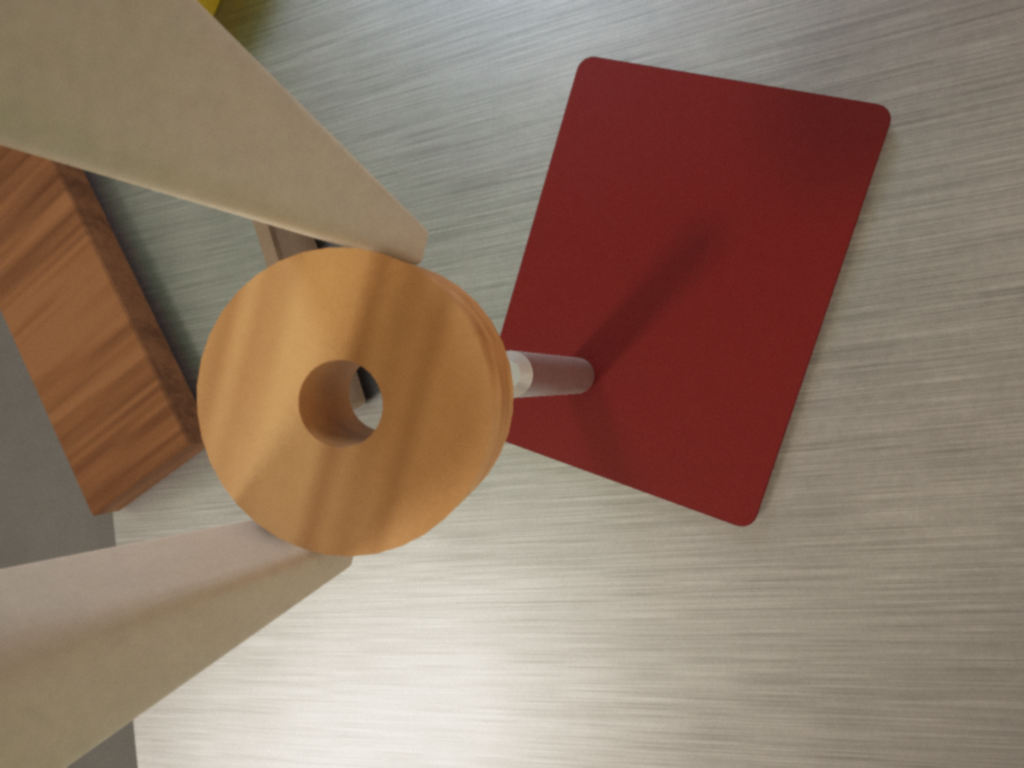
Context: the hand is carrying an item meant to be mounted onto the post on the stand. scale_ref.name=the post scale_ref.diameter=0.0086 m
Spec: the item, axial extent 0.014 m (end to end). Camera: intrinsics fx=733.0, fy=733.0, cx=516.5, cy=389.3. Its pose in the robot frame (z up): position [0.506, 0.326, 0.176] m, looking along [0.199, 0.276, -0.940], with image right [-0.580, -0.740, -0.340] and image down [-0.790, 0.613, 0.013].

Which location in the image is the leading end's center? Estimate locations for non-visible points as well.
(384, 394)
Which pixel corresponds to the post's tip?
(507, 374)
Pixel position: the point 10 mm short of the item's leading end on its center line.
(355, 400)
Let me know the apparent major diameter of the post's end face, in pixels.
28
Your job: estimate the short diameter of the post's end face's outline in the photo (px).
26
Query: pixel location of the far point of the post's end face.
(493, 374)
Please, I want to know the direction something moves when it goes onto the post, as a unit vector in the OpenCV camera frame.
[0.34, -0.01, 0.94]
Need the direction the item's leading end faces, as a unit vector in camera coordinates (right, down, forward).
[0.15, -0.07, 0.99]
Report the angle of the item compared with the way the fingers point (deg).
16
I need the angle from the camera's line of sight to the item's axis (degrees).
19
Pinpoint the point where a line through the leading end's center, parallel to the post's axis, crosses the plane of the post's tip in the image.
(503, 389)
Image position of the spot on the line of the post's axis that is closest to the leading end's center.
(389, 371)
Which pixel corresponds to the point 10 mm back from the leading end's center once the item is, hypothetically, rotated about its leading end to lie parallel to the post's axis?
(339, 395)
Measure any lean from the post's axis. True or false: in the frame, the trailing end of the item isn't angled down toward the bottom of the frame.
False
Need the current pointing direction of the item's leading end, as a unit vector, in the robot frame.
[0.16, 0.12, -0.98]
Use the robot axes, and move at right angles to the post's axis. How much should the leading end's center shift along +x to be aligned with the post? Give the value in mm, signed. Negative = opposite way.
1.8
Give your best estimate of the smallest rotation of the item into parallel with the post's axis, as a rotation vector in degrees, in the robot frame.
[-7, 9, 0]
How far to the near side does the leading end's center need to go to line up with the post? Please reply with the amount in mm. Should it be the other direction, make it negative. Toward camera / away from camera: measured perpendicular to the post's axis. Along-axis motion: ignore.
0.7
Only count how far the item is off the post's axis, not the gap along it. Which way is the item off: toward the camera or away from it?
Away from the camera, 0.7 mm.
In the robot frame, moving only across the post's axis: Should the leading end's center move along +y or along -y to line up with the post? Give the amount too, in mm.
2.2 mm -y
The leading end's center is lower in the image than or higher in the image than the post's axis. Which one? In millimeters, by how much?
2.8 mm lower
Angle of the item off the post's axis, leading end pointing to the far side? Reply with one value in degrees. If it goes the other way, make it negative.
11
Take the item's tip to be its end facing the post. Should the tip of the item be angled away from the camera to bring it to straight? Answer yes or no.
no
